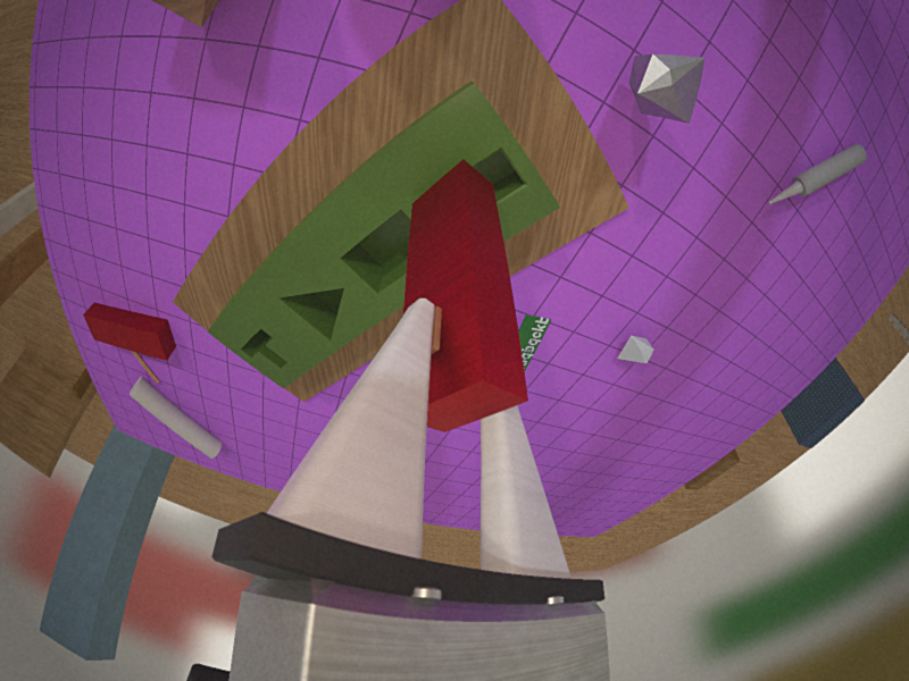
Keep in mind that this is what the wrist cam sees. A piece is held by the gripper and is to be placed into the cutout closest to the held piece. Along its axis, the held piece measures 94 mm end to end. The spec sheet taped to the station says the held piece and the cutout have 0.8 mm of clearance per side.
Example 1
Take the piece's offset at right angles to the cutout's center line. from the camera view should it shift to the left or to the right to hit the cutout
to the right
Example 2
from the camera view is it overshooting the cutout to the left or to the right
to the left
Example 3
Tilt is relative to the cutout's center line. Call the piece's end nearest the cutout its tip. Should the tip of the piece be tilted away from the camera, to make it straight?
Yes
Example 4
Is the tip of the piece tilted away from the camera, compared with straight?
No
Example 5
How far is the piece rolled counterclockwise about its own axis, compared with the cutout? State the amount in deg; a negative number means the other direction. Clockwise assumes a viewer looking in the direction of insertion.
8
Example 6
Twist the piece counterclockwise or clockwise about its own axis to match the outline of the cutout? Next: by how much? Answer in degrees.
clockwise, 8 deg
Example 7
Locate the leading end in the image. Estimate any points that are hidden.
(451, 193)
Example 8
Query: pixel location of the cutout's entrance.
(482, 187)
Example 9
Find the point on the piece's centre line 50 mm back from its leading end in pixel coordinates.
(455, 281)
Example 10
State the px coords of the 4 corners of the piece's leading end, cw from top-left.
(412, 203), (463, 158), (493, 184), (441, 224)
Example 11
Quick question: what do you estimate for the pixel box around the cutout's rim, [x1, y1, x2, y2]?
[439, 150, 525, 222]
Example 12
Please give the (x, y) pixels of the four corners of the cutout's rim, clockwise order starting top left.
(439, 191), (500, 150), (525, 184), (465, 222)
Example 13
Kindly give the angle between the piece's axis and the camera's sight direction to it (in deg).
34 deg
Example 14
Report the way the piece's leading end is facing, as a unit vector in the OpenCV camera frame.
[-0.03, -0.84, 0.55]
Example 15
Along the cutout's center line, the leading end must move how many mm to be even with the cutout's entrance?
5.9 mm
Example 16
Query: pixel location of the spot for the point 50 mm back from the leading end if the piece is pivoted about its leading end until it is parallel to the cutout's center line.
(451, 249)
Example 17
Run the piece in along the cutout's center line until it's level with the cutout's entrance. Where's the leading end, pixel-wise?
(451, 189)
